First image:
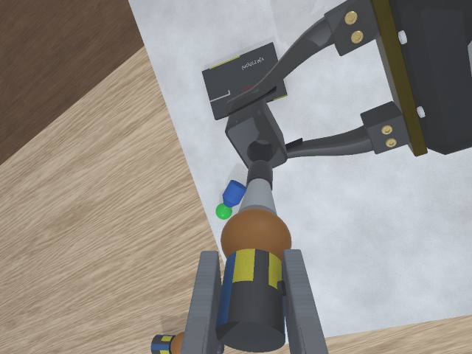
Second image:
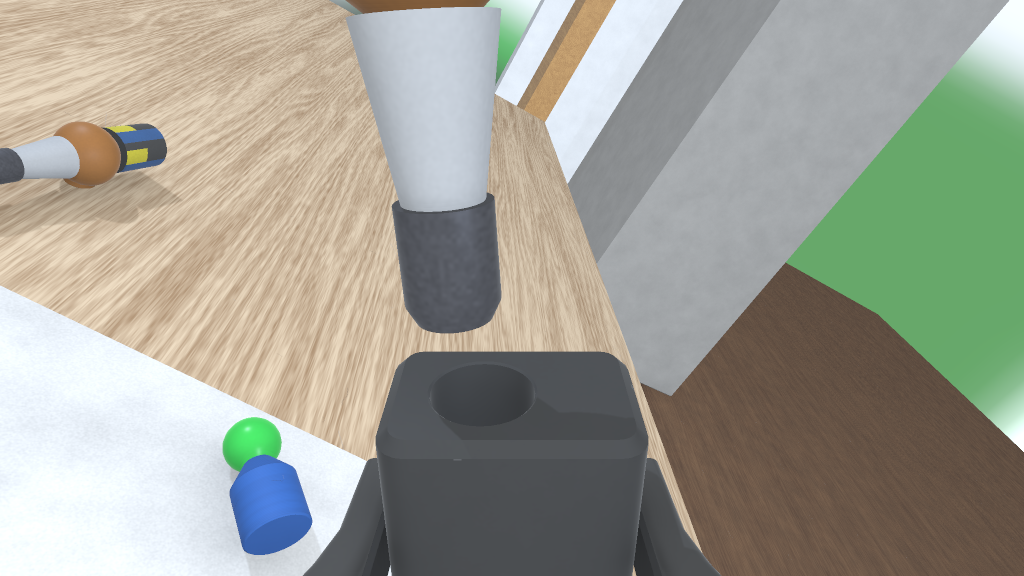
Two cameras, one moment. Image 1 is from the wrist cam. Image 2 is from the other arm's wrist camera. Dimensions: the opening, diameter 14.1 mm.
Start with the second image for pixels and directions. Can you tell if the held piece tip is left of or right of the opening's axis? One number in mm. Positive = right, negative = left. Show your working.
Tip at (455, 317), opening at (482, 391)
Gap along the axis ≈ 10.2 mm
Pushed straight in, it lands at (458, 382)
Its miss has a component of 24.0 px left
Scale that way ≈ 7.42 px/mm
Offset = 24.0 / 7.42 = 3.2 mm
Final answer: -3.2

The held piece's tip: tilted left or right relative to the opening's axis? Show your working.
Tip at (455, 317)
30 mm back along its center line: (430, 71)
If it were straight, that would be at (444, 73)
The difference has a component of 14.6 px left
At about 9.15 px/mm, that's 14.6 / 9.15 = 1.6 mm
Its tail end leans asin(1.6 / 30) = 3° that way, so its tip points right
Final answer: right

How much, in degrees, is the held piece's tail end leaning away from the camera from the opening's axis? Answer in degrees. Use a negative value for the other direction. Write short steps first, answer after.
If it were straight, the held piece would be seen about 61° from end-on
It's seen about 67° from end-on
Its tail end leans 67 - 61 = 6° farther from the camera, so its tip points closer to the camera
Final answer: 6

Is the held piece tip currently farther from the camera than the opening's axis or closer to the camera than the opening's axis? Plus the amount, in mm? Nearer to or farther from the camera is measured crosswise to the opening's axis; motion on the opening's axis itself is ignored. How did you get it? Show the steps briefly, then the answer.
The second image: tip at (455, 317), opening at (482, 391)
The first image: tip at (260, 168), opening at (260, 152)
Let g be the gap along the axis, d the offset away from the second image's camera, and s the offset to the right in the second image
s ≈ -3.2 mm
In the second image it looks 9.6 mm out along the axis: 0.81 g + 0.58 d + 0.01 s = 9.6
In the first image it looks -0.3 mm across the axis (right is positive): -0.86 d - 0.52 s = -0.3
Solving: g = 10.3 mm, d = 2.3 mm
Final answer: farther, 2.3 mm
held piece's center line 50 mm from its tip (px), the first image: (255, 248)
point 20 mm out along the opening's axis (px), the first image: (261, 171)
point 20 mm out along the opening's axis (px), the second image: (479, 253)
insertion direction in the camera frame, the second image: [0.00, 0.90, 0.44]
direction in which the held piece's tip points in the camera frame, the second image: [0.06, 0.93, 0.36]
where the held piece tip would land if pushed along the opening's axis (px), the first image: (260, 158)

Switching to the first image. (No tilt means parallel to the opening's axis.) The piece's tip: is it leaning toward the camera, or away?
toward

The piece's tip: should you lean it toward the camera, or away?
away
